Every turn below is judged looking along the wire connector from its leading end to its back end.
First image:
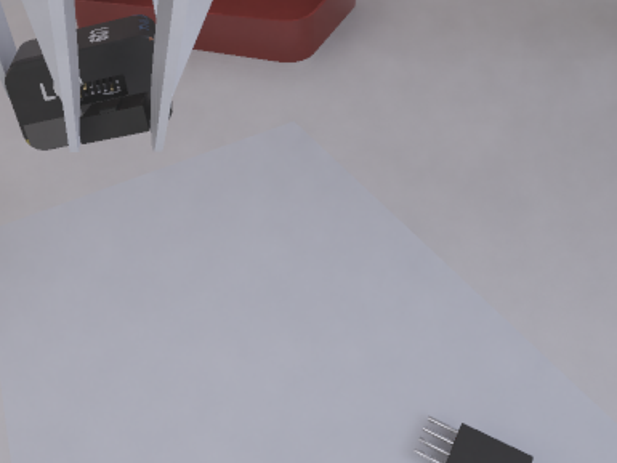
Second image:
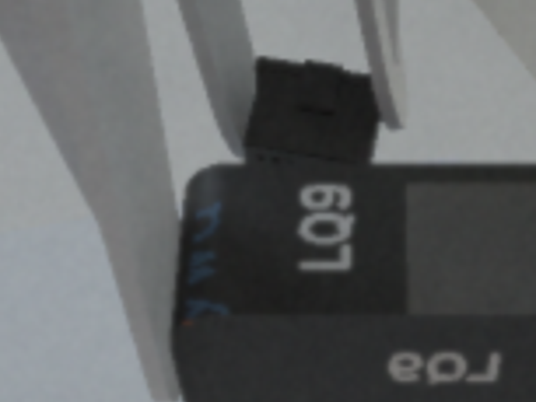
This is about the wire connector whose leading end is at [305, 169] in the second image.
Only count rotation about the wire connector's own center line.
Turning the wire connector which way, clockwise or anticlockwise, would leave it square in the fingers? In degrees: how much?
16° anticlockwise
